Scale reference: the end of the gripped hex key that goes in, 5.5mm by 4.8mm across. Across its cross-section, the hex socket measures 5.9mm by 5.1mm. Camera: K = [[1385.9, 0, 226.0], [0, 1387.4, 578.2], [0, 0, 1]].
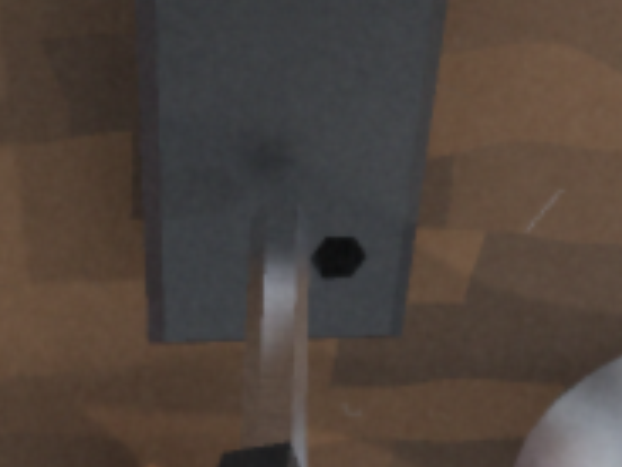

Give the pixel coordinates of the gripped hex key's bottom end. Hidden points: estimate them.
(280, 217)
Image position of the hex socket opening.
(338, 257)
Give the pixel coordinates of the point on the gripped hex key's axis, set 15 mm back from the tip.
(276, 339)
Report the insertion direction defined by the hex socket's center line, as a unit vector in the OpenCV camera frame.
[-0.06, -0.75, 0.65]
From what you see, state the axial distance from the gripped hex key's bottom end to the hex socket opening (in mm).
4.9 mm
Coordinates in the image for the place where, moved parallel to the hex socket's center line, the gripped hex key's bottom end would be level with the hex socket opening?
(275, 188)
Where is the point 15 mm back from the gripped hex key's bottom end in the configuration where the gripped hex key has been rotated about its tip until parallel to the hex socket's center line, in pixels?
(295, 318)
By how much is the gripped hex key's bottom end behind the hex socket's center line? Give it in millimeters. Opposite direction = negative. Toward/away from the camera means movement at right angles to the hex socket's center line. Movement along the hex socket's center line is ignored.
-9.4
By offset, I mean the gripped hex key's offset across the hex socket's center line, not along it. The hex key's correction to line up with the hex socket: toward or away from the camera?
Away
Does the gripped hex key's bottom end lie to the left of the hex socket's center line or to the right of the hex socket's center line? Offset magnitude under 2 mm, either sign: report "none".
Left
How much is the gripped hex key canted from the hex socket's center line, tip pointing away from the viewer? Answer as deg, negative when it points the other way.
-8
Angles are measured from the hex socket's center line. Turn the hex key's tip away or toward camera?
away
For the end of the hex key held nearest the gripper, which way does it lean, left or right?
left
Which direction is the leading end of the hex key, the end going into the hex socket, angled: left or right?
right
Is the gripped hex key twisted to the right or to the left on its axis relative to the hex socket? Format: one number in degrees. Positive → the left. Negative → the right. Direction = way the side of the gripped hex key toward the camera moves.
-2
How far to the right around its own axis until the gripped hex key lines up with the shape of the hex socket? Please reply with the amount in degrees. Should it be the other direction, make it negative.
-2
